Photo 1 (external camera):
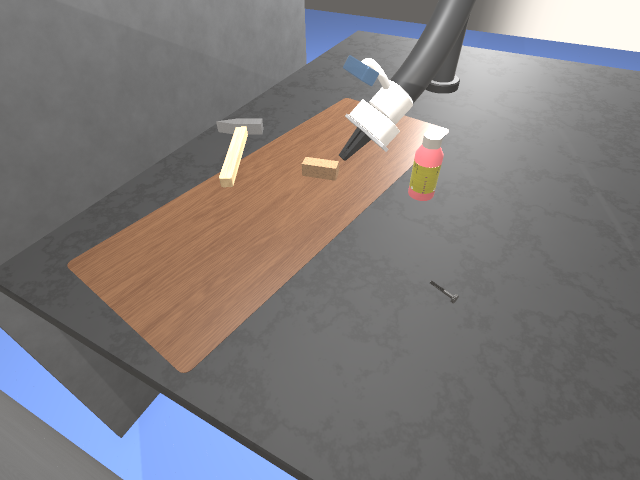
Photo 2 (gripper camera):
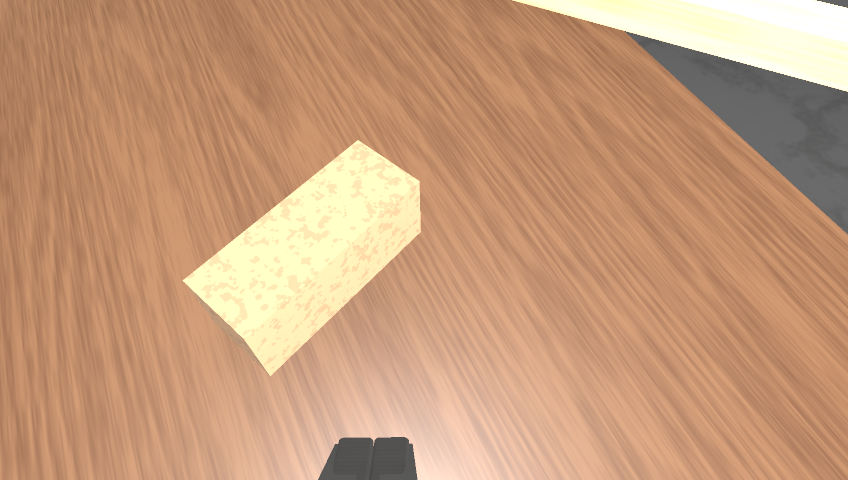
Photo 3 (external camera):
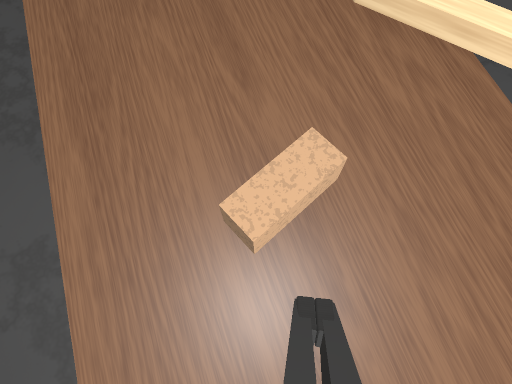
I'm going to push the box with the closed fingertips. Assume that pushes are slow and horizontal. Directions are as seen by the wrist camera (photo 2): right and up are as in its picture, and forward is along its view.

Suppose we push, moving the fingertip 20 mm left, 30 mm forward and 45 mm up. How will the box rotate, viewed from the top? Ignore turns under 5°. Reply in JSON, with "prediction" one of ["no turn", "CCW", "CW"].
{"prediction": "CW"}

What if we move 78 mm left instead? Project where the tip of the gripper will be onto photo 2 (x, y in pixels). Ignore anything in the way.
(40, 453)
